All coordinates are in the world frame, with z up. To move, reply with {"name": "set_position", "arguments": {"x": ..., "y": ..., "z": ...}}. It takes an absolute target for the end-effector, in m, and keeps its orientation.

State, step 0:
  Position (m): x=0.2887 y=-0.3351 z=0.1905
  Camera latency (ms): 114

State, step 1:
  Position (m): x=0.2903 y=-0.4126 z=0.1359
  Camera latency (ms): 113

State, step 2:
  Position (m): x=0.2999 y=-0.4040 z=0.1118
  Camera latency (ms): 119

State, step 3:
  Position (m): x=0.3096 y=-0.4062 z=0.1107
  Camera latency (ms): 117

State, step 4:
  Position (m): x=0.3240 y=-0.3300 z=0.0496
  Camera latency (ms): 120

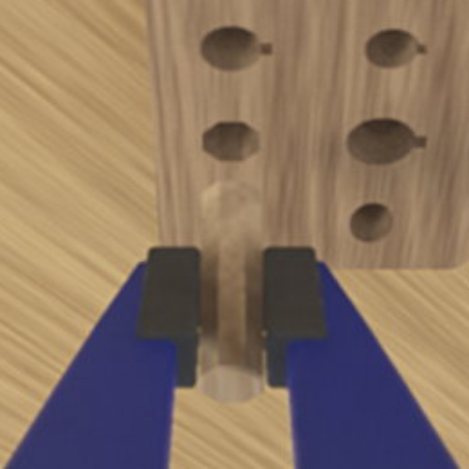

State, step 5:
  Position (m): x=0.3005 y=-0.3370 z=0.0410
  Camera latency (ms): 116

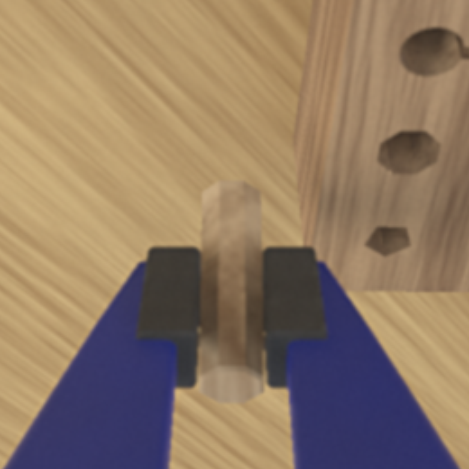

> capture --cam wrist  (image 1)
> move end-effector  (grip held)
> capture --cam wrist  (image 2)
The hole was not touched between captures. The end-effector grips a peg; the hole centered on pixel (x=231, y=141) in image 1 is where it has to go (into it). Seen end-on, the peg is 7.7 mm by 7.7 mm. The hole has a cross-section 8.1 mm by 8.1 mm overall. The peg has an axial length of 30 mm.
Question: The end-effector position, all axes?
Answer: x=0.3005 y=-0.3370 z=0.0410
